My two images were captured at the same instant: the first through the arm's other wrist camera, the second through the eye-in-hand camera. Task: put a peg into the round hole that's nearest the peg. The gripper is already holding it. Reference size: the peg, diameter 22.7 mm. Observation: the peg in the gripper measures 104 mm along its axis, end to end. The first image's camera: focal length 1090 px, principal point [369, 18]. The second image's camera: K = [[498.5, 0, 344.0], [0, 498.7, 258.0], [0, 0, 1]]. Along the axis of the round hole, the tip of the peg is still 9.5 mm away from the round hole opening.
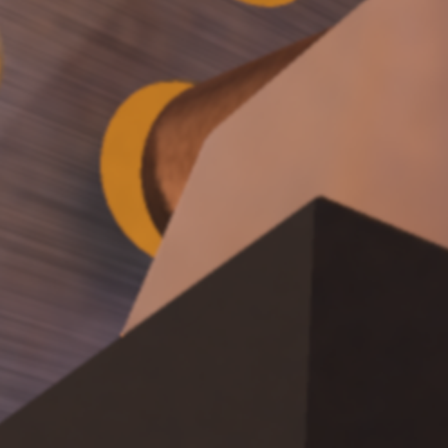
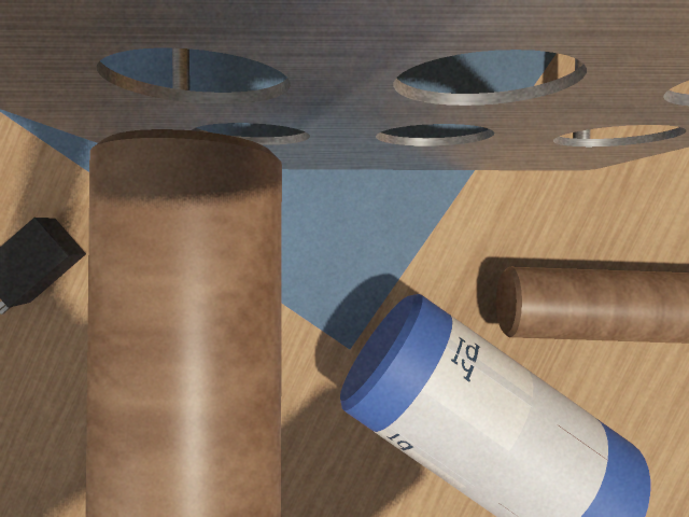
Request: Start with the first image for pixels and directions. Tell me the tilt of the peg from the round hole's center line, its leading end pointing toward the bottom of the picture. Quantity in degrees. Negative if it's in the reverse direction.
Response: -3

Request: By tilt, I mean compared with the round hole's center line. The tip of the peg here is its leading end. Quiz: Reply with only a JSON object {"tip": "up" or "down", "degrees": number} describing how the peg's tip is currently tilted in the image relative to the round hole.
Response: {"tip": "up", "degrees": 3}

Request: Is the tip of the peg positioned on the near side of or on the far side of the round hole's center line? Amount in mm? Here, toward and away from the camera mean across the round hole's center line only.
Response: Near side, 1.7 mm

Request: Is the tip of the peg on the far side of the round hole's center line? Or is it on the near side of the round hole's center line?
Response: Near side

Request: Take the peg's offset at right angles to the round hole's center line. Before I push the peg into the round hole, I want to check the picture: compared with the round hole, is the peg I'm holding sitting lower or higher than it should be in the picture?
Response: lower

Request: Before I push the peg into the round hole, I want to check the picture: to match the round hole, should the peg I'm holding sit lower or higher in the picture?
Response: higher

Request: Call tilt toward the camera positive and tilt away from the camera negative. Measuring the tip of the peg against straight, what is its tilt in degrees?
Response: -3°

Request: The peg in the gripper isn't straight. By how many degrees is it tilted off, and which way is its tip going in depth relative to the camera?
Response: 3°, tip away from the camera
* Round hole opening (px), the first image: [190, 170]
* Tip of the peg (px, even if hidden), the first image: [225, 176]
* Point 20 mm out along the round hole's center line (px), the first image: [277, 132]
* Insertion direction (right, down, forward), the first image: [-0.60, 0.31, 0.73]
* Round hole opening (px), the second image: [198, 81]
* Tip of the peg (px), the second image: [191, 151]
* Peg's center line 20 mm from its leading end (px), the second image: [189, 311]
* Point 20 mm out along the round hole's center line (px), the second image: [200, 234]
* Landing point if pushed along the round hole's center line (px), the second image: [190, 74]
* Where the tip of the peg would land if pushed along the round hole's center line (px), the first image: [186, 192]

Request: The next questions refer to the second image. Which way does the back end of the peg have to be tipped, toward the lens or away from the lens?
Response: Away from the lens

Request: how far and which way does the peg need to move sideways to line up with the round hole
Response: 1.0 mm right
